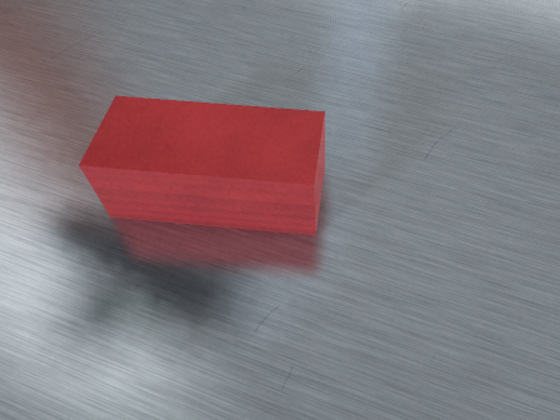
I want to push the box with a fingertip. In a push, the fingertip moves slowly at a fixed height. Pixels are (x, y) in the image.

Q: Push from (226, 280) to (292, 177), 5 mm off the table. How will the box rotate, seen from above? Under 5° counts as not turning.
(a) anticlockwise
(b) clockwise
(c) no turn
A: a
